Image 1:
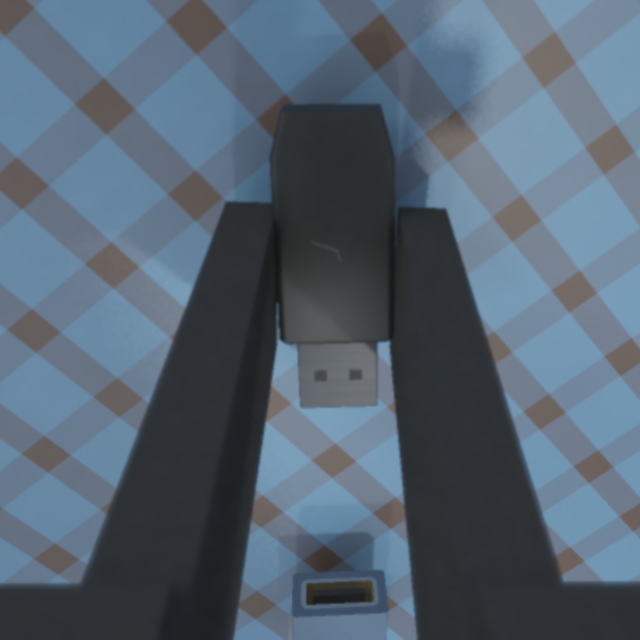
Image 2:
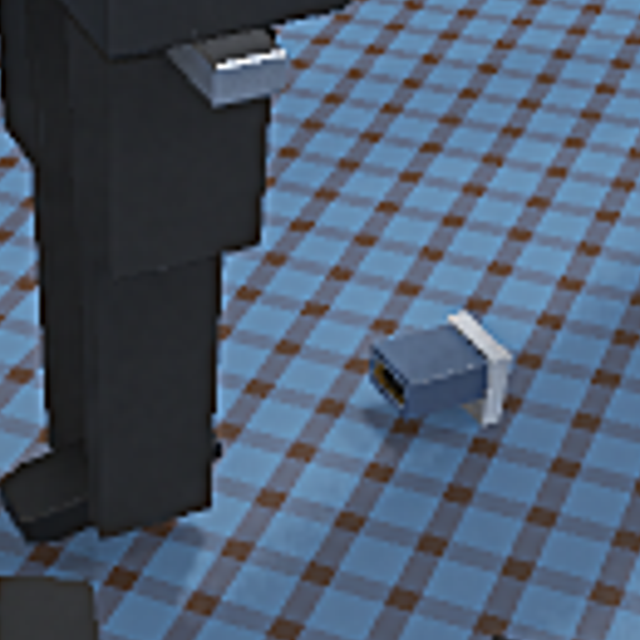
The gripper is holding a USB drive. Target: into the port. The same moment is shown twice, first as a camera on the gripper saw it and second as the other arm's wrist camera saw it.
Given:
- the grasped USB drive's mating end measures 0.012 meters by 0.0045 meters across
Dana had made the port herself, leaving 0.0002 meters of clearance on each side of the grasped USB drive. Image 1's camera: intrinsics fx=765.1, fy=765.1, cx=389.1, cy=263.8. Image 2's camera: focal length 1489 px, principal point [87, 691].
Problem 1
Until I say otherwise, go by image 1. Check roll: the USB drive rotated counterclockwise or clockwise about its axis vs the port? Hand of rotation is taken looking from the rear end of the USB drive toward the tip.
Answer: Clockwise

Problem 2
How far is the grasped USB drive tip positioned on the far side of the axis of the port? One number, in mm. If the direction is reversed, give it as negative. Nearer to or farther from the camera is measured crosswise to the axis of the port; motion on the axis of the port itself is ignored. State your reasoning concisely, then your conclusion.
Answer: Image 1: tip at [339, 400], port at [339, 592]
Image 2: tip at [209, 432], port at [389, 382]
Let g be the gap along the axis, d the offset away from image 1's camera, and s the offset to the right in image 1
s ≈ -1.2 mm
In image 1 it looks 27.6 mm out along the axis: 0.65 g + 0.76 d = 27.6
In image 2 it looks 38.3 mm out along the axis: 0.89 g + 0.31 d + 0.32 s = 38.3
Solving: g = 43.9 mm, d = -1.2 mm
Final answer: -1.2

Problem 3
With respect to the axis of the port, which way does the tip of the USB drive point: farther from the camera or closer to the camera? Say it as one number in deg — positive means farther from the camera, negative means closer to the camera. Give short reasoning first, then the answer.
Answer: Tip at [339, 400]
30 mm back along its center line: [334, 216]
If it were straight, that would be at [344, 224]
The difference has a component of 8.8 px farther from the camera
At about 2.77 px/mm, that's 8.8 / 2.77 = 3.2 mm
Its rear end leans asin(3.2 / 30) = 6° that way, so its tip points closer to the camera
Final answer: -6

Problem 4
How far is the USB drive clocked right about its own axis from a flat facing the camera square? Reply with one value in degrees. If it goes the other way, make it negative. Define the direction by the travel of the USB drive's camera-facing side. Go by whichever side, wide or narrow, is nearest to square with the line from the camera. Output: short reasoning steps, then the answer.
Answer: Across its tip, its midline runs from [300, 401] to [377, 399]
Square to the camera, that would run from [300, 402] to [377, 399]
So it's rolled about 1° left
Final answer: -1

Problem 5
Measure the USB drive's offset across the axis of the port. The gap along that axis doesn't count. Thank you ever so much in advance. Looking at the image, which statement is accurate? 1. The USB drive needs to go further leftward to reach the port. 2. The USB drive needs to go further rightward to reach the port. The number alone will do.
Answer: 2
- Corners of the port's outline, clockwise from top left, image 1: [305, 583], [372, 580], [374, 602], [305, 605]
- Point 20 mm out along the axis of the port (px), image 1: [342, 510]
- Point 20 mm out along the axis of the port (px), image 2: [306, 405]
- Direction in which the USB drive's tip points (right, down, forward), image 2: [0.90, -0.39, 0.17]
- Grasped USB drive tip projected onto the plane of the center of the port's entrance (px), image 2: [392, 381]
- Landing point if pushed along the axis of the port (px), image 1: [333, 597]

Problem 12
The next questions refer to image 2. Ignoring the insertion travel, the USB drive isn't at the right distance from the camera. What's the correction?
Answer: Move it farther from the camera.

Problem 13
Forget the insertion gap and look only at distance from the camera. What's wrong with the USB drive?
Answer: Too close to the camera.
